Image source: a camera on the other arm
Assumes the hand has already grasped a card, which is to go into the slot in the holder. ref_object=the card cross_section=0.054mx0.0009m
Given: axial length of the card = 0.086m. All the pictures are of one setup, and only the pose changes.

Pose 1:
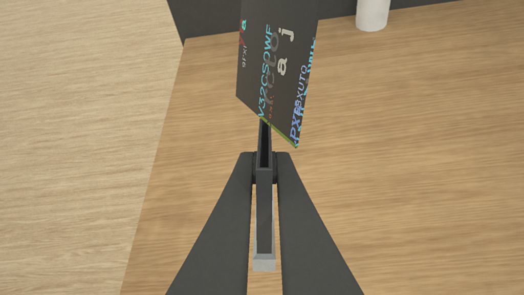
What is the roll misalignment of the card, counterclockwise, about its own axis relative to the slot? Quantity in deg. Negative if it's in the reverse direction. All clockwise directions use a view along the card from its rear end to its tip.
25
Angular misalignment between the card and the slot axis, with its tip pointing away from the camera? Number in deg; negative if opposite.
3
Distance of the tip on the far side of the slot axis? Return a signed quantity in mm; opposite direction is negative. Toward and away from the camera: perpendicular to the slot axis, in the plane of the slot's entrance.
-9

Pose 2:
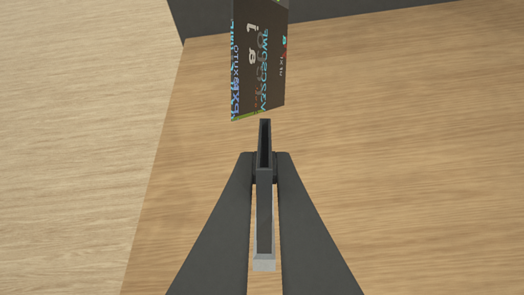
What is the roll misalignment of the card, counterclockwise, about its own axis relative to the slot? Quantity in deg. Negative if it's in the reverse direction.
-22
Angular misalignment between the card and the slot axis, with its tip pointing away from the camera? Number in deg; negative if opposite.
-8
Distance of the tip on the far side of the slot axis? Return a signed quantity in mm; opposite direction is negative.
5

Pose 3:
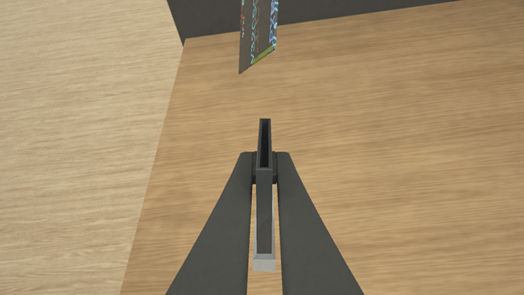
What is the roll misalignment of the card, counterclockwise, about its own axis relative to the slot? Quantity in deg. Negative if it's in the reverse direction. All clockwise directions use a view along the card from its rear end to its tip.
15
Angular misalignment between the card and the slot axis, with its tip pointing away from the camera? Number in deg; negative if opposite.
-18
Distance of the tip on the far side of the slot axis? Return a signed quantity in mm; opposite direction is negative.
-4

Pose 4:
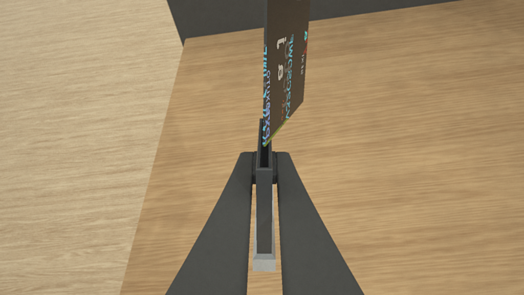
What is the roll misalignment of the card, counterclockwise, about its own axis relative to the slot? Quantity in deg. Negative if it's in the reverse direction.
-20
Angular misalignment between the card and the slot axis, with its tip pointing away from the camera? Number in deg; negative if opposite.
4
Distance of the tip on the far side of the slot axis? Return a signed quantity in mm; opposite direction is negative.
0

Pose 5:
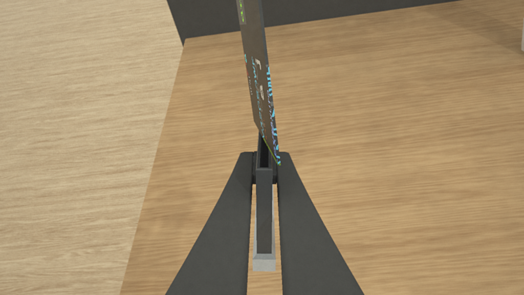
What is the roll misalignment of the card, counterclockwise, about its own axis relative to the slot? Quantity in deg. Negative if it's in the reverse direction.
11
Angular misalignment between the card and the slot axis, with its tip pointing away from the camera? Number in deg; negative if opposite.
0
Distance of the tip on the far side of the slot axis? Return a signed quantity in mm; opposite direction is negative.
-3

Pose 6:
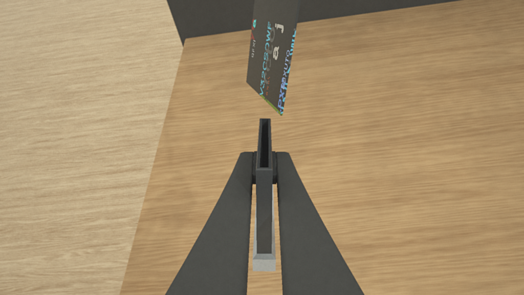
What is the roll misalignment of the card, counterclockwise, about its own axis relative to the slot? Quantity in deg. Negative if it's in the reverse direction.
18
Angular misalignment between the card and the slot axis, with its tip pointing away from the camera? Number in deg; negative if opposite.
2
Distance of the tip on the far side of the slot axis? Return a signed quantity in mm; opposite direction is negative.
23
